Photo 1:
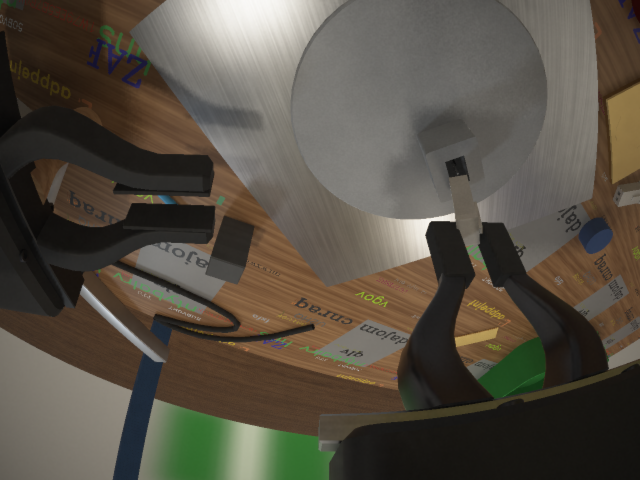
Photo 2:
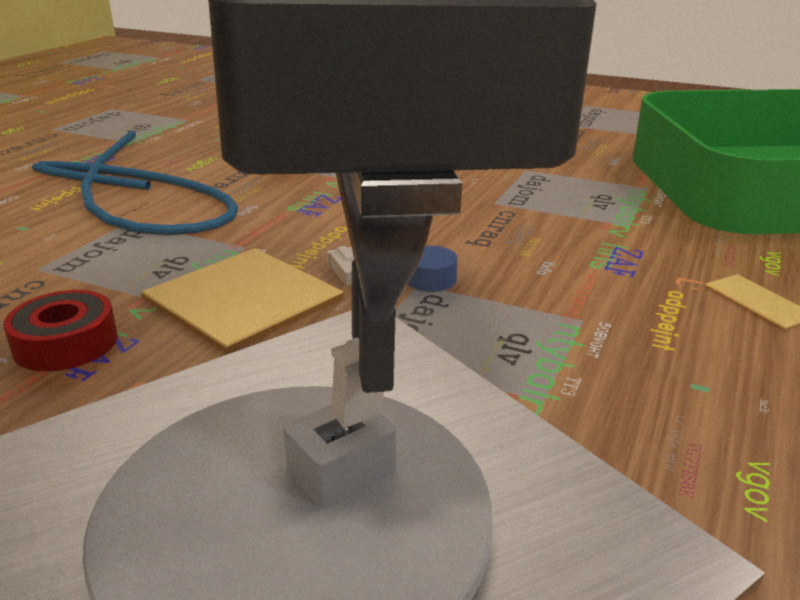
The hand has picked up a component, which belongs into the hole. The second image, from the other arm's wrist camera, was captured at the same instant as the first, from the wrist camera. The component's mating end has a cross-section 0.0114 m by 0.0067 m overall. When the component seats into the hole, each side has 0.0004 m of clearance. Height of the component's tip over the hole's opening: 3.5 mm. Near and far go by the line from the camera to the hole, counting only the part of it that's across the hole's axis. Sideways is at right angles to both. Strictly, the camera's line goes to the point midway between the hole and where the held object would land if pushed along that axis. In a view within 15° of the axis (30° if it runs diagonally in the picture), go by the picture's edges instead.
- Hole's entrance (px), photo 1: (458, 171)
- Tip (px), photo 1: (459, 187)
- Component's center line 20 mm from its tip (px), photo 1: (467, 227)
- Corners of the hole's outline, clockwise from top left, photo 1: (444, 162), (464, 155), (470, 180), (452, 187)
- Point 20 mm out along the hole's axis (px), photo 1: (475, 207)
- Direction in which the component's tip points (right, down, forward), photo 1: [0.16, -0.73, 0.66]
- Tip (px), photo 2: (356, 413)
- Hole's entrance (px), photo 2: (339, 427)
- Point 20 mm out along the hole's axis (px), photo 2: (336, 364)
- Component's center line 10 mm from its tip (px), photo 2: (358, 385)
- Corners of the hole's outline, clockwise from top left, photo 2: (312, 429), (351, 412), (366, 426), (327, 443)
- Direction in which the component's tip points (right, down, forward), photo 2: [-0.09, 0.80, 0.60]
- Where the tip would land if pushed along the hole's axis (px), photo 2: (356, 424)
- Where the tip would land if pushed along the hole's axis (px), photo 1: (456, 182)

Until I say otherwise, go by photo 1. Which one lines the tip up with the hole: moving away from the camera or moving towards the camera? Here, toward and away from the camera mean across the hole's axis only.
Towards

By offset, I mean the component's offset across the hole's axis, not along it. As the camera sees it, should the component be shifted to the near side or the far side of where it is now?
the near side

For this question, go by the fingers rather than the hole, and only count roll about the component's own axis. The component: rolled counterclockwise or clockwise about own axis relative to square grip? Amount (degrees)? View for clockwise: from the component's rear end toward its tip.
Counterclockwise, 24°

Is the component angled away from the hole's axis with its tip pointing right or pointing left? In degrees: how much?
Right, 9°

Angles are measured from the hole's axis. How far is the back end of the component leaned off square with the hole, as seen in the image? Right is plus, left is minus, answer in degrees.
-9°

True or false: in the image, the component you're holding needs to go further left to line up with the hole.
False

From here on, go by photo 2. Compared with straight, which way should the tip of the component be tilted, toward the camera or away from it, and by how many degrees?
Toward the camera, 8°

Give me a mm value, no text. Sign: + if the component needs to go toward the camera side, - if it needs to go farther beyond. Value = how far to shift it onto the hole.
1

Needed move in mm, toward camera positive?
1 mm

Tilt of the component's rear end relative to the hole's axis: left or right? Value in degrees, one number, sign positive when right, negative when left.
4

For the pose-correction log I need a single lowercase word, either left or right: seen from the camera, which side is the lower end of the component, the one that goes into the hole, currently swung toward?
left
